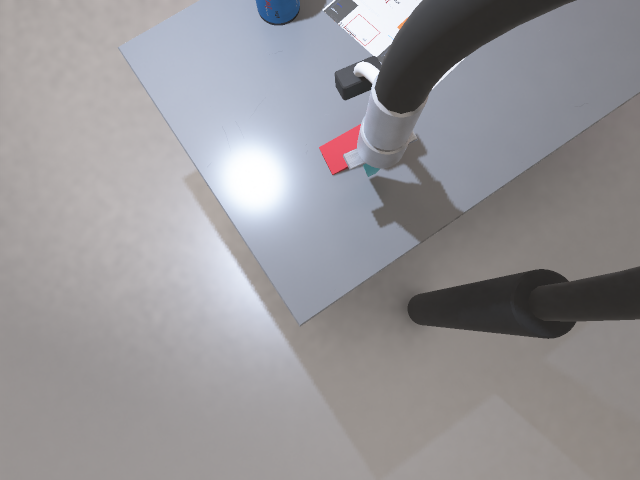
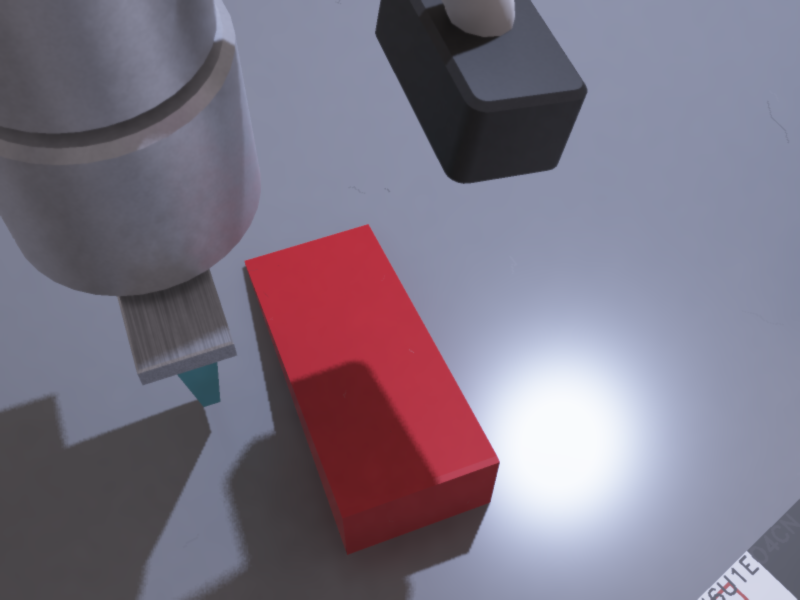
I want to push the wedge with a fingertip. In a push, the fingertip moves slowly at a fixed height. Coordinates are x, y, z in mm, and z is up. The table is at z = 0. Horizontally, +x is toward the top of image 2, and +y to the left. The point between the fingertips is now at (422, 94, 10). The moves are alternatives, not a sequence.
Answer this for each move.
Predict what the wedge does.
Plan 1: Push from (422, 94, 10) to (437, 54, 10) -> It slides, and turns clockwise by about 20° (seen from above).
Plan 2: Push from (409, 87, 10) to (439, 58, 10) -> It slides, and turns clockwise by about 20° (seen from above).
